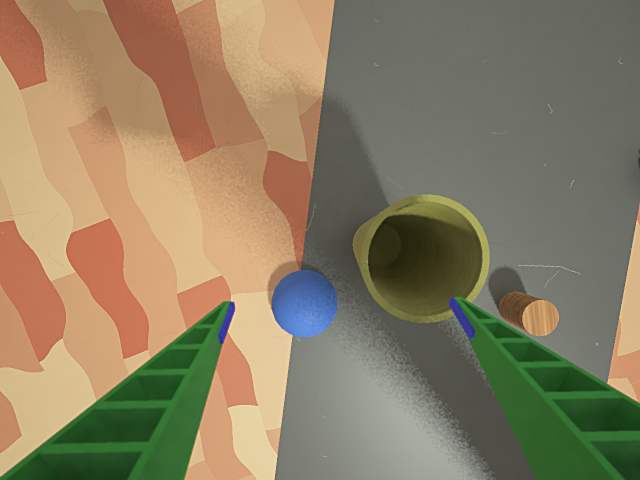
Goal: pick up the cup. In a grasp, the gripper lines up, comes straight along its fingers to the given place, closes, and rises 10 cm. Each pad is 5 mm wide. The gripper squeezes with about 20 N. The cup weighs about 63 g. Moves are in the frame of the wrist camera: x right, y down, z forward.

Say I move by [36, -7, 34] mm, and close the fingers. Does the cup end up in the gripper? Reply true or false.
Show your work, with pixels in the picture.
Open fingertips: [316, 278] and [486, 275]
Their height above the table: 94 mm
Way in: clear.
The fingers overlap it by 21 mm from their tips.
Width at the pads: 56 mm
Once gripped, the pads press on it about 15° from head-on.
Weight: about 63 g
Center of mass: [394, 249]
The pads can hold that.
Answer: true

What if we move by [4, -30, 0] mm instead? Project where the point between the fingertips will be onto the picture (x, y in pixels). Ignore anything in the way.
[351, 236]

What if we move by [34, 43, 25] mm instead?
[402, 373]
